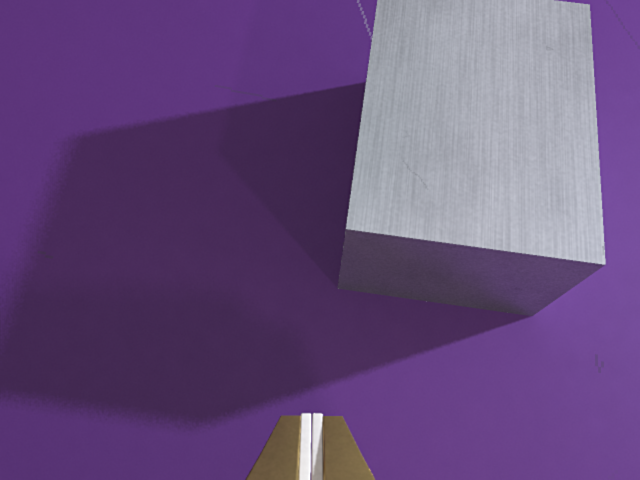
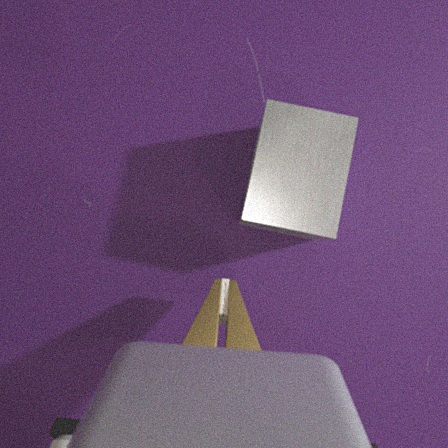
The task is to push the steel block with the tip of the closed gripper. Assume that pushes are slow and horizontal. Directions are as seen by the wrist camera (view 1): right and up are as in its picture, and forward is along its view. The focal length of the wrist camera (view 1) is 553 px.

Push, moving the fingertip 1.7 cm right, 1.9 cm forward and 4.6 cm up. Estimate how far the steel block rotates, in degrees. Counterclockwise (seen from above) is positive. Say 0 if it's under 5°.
-6

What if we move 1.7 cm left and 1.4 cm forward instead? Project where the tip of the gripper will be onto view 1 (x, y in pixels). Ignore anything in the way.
(238, 411)

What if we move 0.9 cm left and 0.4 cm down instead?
(266, 452)

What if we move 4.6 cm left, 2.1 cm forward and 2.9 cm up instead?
(121, 282)
